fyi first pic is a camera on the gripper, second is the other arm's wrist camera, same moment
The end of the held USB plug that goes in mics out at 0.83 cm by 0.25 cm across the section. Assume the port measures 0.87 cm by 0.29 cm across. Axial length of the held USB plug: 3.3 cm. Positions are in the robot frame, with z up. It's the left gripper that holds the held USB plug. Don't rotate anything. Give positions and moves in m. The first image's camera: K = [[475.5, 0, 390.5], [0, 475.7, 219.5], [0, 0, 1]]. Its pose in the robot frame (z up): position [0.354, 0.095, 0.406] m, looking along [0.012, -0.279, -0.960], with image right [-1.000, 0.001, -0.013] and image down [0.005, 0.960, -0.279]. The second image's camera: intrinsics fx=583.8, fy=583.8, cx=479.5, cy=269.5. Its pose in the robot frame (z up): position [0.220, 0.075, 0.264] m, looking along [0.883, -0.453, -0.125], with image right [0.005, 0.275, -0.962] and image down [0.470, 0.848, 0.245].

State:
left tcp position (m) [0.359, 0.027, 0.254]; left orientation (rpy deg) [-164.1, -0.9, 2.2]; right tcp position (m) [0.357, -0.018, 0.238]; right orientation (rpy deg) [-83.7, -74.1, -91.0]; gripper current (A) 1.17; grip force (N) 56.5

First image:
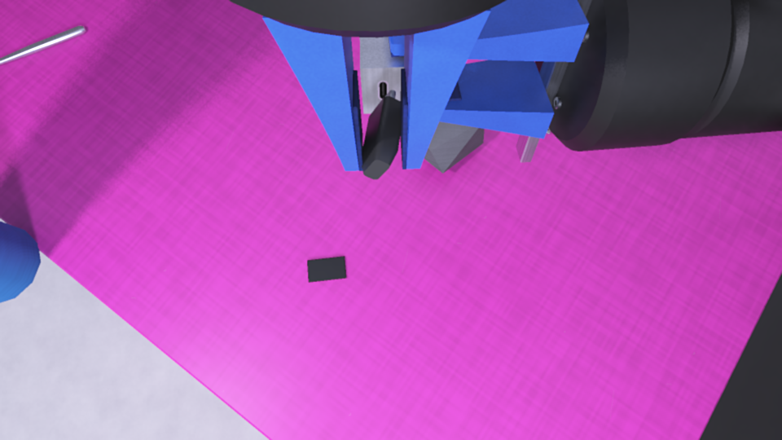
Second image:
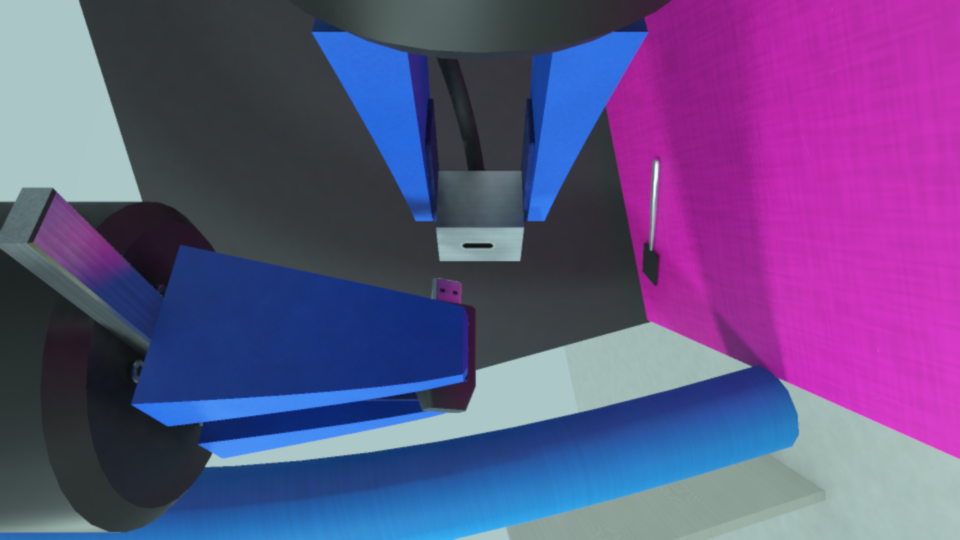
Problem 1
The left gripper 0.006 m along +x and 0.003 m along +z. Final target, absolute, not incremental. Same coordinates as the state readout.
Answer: [0.365, 0.027, 0.257]
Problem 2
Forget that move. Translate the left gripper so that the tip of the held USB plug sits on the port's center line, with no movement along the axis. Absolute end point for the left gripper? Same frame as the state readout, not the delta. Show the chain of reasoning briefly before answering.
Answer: Now at [0.359, 0.027, 0.254]
Move by [0.002, 0.002, -0.008]
x: 0.359 + 0.002 = 0.361
y: 0.027 + 0.002 = 0.029
z: 0.254 - 0.008 = 0.246
=> [0.361, 0.029, 0.246]
